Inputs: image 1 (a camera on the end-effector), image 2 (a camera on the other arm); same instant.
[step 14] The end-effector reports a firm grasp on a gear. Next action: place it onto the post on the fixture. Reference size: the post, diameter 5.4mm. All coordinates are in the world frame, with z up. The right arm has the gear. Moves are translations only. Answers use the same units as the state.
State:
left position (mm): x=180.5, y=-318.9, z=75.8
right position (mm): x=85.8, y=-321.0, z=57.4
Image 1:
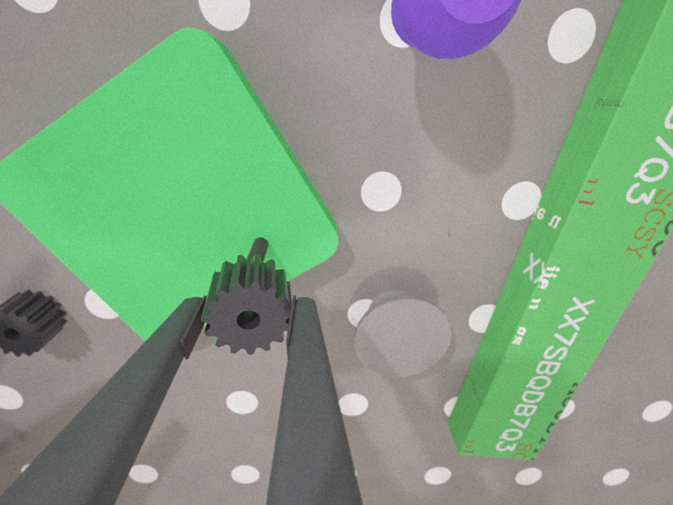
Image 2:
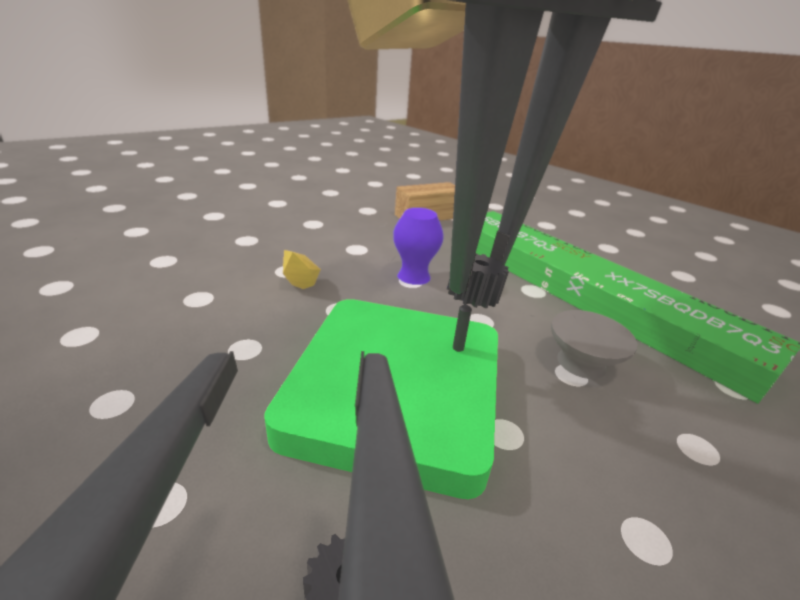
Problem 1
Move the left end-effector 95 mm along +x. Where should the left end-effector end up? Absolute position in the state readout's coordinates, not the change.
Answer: x=275.5, y=-318.9, z=75.8
